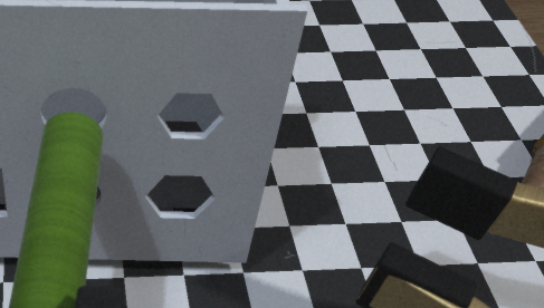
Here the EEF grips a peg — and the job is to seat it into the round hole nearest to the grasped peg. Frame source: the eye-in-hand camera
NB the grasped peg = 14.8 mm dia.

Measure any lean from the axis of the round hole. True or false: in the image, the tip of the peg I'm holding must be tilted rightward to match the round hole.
False
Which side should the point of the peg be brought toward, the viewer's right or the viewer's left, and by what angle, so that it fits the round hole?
The viewer's left, 4°
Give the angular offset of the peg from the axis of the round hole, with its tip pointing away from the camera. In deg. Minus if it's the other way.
-1
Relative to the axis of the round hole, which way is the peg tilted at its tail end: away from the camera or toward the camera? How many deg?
Away, 1°
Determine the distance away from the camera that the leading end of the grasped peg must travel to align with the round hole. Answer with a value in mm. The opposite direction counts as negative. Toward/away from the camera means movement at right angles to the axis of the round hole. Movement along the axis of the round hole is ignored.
-0.7
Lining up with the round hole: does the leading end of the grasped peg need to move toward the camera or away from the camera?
Toward
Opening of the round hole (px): (73, 114)
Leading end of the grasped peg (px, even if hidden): (73, 131)
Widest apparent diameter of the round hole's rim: 66 px
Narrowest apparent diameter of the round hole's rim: 51 px
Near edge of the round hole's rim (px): (75, 88)
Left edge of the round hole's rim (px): (40, 112)
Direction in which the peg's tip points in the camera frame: [0.09, -0.77, 0.63]
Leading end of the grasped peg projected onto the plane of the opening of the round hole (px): (74, 116)
